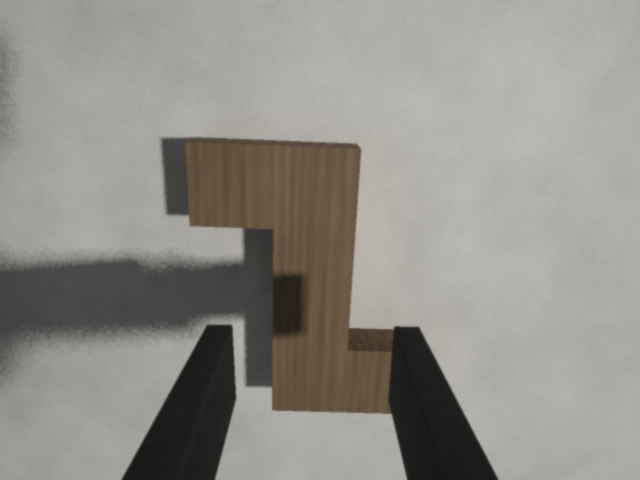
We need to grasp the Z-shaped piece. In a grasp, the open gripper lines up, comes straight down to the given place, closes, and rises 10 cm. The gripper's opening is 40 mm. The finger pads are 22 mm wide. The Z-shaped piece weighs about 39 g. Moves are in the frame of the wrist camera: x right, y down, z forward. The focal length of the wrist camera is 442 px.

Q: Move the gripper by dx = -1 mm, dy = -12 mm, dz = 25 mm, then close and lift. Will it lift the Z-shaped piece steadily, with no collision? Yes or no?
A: No

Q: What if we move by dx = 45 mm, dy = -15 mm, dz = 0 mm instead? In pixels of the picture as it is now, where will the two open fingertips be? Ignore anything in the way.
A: (410, 303) and (566, 304)
